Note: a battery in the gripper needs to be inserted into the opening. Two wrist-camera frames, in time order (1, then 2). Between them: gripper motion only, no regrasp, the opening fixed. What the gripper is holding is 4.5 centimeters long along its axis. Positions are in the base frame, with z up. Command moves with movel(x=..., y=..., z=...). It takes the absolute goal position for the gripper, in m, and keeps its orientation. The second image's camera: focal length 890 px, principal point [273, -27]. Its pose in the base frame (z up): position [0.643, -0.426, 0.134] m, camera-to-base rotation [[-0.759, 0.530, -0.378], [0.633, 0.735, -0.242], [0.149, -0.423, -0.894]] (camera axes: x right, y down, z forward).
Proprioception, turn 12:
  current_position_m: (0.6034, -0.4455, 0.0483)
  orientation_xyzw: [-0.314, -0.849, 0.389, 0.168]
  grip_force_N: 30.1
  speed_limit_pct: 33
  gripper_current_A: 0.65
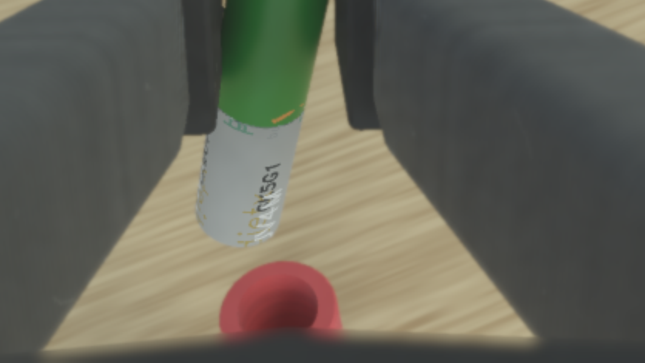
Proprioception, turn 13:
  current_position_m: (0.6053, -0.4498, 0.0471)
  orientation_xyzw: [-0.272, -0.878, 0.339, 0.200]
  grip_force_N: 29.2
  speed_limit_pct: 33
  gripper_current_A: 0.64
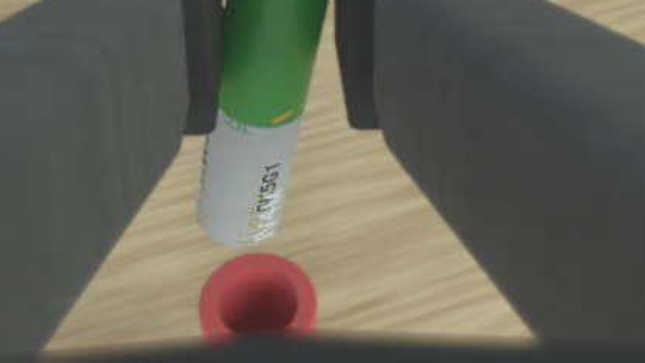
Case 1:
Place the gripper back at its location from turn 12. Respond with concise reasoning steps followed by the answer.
Now at (0.6053, -0.4498, 0.0471)
Move by (-0.0019, 0.0043, 0.0012)
x: 0.6053 - 0.0019 = 0.6034
y: -0.4498 + 0.0043 = -0.4455
z: 0.0471 + 0.0012 = 0.0483
Answer: movel(x=0.6034, y=-0.4455, z=0.0483)
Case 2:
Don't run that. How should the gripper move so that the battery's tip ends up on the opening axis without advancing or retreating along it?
movel(x=0.6039, y=-0.4487, z=0.0474)
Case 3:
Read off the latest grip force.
29.2 N
